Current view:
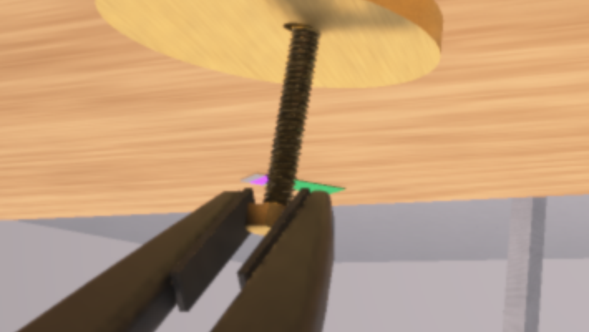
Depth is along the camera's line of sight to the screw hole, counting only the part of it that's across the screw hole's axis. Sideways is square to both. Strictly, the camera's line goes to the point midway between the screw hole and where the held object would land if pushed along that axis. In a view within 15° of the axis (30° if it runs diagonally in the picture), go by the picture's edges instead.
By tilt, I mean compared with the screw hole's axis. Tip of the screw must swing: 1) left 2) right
1

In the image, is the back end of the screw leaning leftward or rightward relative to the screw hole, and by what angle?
Leftward, 3°

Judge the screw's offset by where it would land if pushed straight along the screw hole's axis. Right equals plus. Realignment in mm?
-1.2 mm
